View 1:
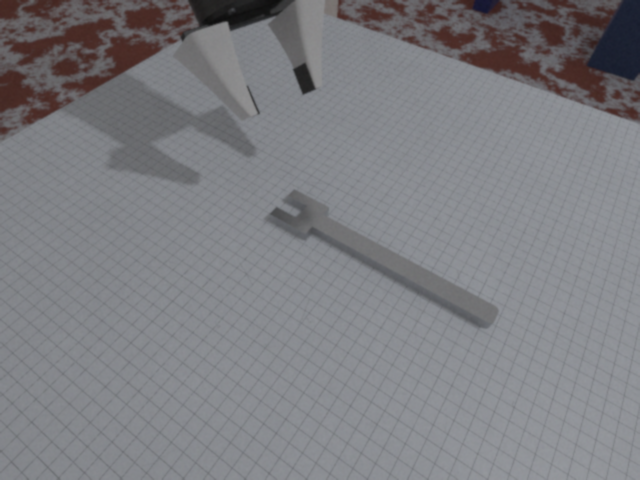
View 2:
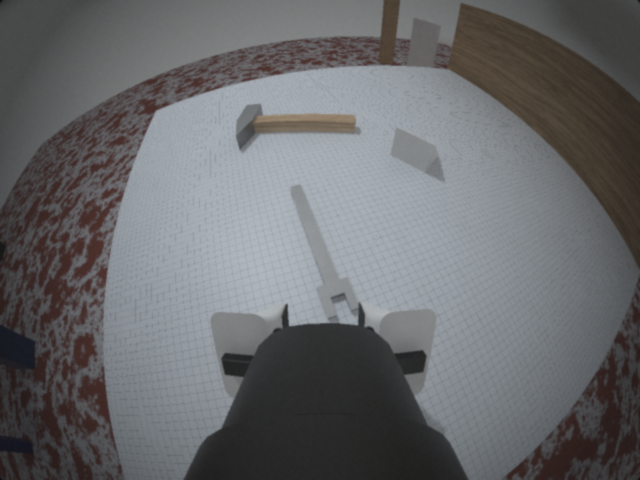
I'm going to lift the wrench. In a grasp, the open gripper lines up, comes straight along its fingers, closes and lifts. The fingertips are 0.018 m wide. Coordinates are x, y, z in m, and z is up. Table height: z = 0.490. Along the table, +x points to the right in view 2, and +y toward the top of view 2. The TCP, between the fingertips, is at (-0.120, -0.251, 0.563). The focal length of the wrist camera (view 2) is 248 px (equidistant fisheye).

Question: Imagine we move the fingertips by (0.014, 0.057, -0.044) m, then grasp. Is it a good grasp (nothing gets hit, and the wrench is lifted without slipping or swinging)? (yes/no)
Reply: no
